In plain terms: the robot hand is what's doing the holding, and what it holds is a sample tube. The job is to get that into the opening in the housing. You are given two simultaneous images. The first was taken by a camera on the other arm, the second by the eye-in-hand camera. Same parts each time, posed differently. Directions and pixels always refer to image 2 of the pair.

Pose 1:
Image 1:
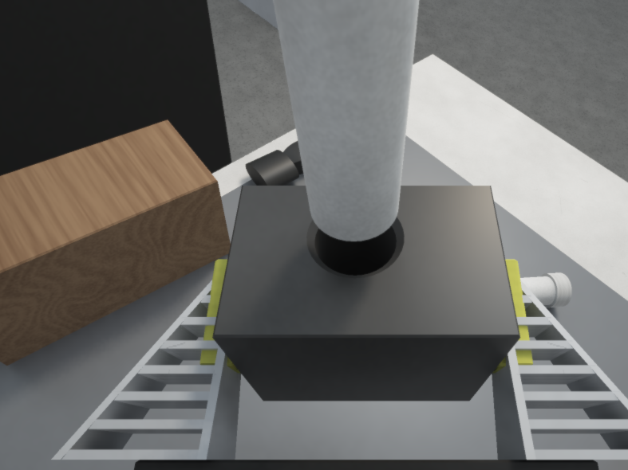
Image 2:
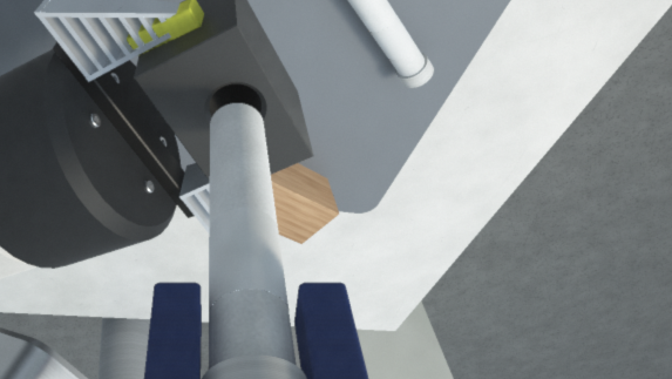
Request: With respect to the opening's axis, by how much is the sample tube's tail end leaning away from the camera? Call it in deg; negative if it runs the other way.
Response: 0
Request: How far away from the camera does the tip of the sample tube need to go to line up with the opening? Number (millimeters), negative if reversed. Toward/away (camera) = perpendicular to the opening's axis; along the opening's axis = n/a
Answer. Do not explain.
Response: 0.0

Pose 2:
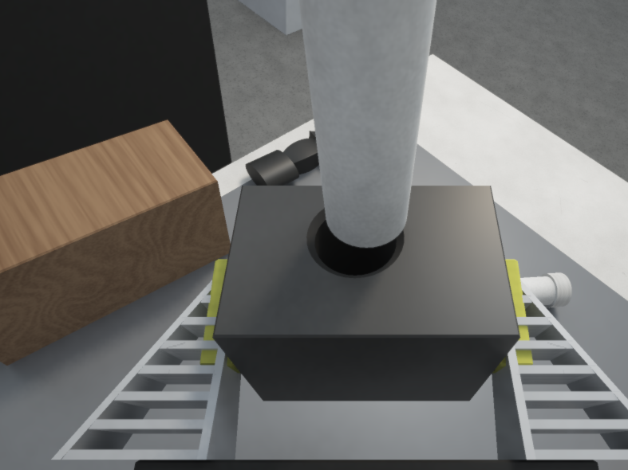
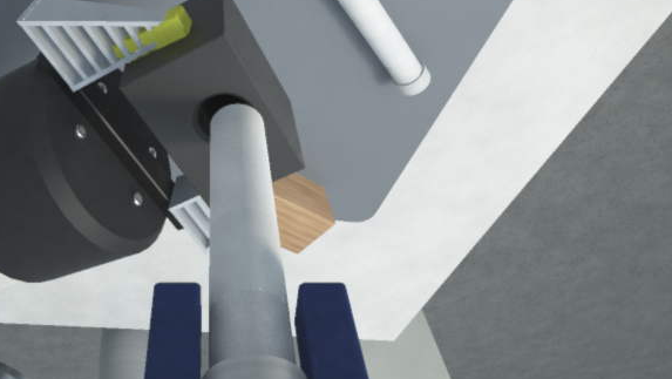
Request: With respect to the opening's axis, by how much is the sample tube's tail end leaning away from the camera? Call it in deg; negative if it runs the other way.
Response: 0
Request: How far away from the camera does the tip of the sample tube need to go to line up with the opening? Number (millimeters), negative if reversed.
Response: -0.6

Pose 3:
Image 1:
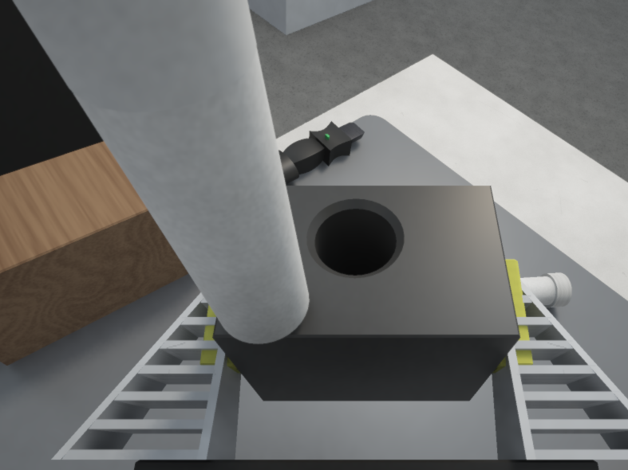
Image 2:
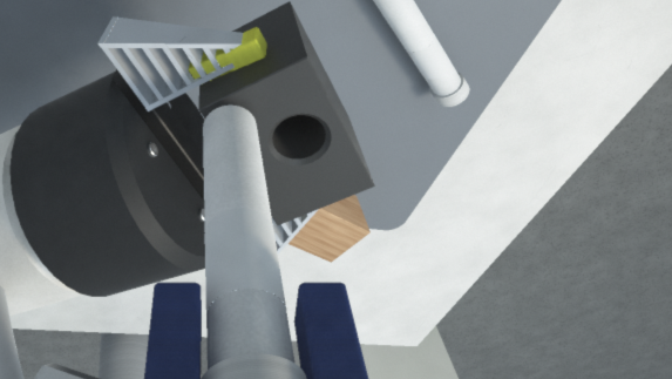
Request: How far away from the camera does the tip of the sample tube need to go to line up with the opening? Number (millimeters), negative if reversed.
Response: 9.8

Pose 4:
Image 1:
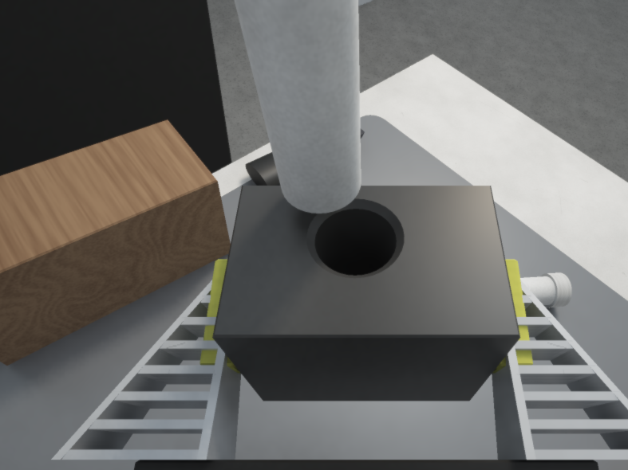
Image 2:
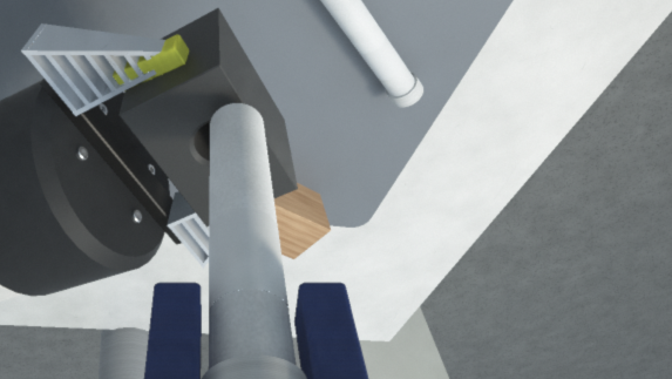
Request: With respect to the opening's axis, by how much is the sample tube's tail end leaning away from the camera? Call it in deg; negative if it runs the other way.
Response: 0
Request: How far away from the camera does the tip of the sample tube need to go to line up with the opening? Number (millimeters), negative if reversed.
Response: 10.7

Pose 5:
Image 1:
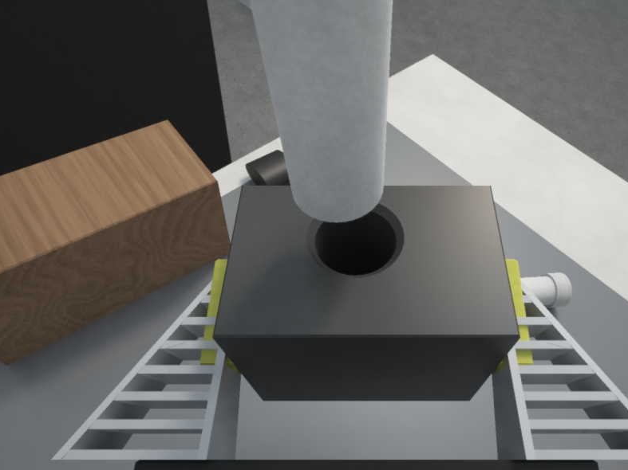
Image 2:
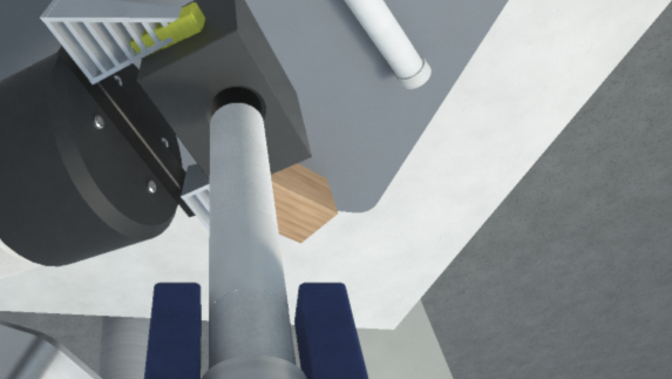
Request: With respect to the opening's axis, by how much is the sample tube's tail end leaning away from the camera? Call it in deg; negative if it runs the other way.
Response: 0
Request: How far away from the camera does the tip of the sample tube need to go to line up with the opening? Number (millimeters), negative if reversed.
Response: 3.2
